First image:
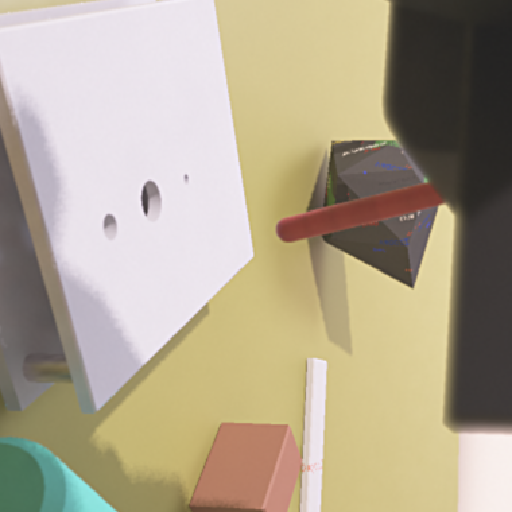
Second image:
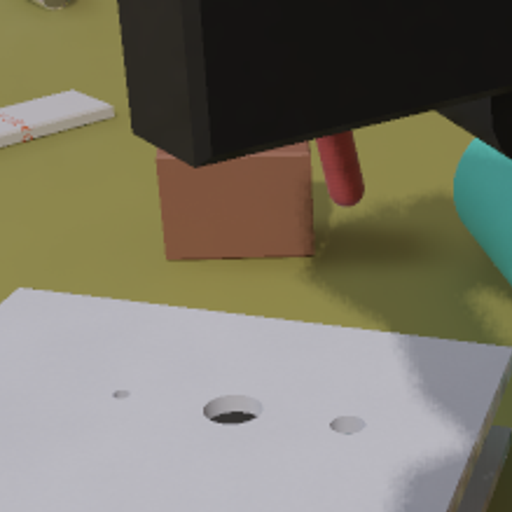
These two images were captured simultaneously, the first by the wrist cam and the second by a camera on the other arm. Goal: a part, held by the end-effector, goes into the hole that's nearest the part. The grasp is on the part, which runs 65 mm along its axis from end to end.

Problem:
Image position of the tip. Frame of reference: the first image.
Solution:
[276, 232]
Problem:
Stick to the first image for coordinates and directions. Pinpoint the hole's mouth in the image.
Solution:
[110, 226]
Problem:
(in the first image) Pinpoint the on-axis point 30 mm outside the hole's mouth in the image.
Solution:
[278, 230]
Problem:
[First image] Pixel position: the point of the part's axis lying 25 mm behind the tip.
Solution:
[418, 197]
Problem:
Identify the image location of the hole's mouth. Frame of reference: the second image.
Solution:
[347, 424]
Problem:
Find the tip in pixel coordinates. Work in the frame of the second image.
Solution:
[350, 203]
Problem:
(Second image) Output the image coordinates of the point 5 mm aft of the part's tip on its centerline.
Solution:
[341, 166]
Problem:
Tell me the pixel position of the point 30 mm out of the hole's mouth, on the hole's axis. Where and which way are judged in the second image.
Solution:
[342, 202]
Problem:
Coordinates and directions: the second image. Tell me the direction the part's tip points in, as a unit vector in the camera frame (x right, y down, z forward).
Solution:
[0.16, 0.68, 0.72]
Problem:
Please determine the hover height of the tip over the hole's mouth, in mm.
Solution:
30 mm
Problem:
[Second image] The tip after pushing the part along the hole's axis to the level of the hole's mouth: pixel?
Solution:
[354, 424]
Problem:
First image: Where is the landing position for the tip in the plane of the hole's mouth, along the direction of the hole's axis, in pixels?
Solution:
[108, 229]
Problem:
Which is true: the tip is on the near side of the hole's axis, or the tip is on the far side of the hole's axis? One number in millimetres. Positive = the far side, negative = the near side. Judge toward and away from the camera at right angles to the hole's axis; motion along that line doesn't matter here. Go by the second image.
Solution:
0
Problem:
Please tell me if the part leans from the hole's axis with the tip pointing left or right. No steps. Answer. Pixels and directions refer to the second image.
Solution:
right
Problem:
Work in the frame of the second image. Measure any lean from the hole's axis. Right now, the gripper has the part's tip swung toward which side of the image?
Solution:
Right
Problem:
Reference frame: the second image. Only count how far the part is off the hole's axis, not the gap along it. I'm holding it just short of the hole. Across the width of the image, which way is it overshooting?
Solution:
To the right.
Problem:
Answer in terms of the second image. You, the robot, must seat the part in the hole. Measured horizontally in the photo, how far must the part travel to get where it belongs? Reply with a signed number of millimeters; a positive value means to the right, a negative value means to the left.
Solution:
-1 mm
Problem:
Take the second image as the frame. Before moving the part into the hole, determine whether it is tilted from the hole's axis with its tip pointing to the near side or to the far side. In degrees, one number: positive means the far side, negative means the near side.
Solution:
+10
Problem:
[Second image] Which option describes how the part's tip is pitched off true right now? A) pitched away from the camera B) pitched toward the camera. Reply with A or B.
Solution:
A
